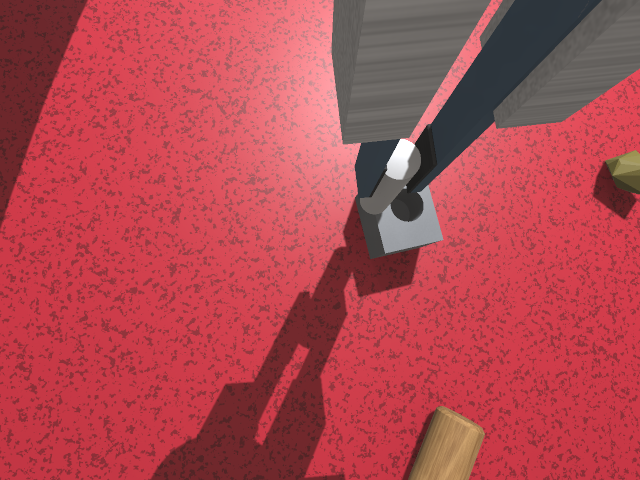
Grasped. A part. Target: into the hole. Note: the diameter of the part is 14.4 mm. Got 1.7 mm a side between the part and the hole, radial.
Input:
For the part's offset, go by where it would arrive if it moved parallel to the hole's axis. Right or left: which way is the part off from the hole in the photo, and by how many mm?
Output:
Left, 18.9 mm
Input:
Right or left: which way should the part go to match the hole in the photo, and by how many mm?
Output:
Right, 18.9 mm
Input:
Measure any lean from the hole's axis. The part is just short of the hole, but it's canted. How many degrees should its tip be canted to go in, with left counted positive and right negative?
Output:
+5.6°
